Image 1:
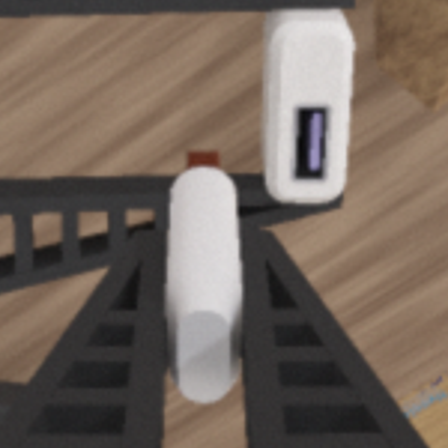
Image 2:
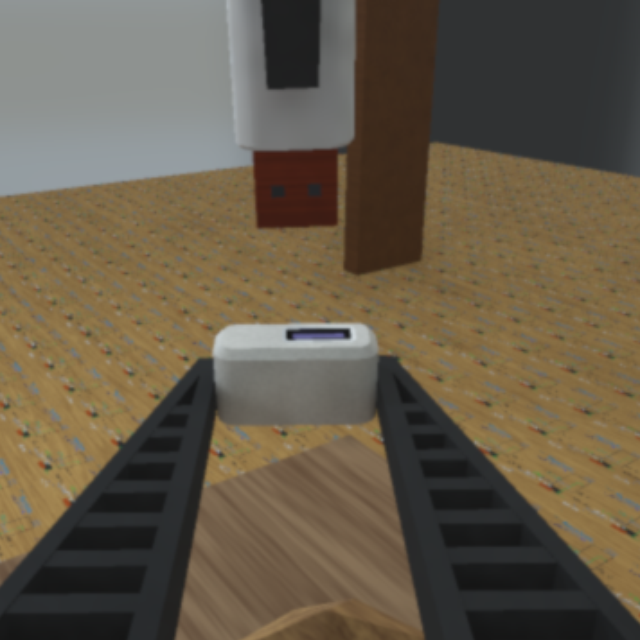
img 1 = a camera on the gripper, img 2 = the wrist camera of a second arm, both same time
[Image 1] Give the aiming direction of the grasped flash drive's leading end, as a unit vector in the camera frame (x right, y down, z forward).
[0.02, -0.40, 0.92]
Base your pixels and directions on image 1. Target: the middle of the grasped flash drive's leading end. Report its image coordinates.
x=203, y=190
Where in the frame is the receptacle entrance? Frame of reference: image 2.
x=318, y=334
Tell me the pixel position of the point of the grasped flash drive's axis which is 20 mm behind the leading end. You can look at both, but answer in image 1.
x=203, y=252
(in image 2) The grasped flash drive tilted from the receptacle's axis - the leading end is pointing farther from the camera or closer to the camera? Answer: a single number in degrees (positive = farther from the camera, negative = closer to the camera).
0.9
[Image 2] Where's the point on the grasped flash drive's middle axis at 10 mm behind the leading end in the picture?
x=295, y=156
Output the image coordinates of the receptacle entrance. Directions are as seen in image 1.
x=310, y=143
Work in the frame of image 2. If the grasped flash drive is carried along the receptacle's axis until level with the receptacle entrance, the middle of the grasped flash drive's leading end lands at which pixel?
x=298, y=383
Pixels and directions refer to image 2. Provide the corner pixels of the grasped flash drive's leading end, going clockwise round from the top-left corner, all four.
x=257, y=219, x=335, y=216, x=337, y=226, x=256, y=229
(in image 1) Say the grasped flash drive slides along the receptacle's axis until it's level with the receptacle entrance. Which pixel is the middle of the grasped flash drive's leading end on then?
x=200, y=120
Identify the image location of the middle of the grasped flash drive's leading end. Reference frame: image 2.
x=296, y=223
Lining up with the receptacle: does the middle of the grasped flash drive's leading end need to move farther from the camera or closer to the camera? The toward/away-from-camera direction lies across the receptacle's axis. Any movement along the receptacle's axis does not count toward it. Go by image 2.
farther
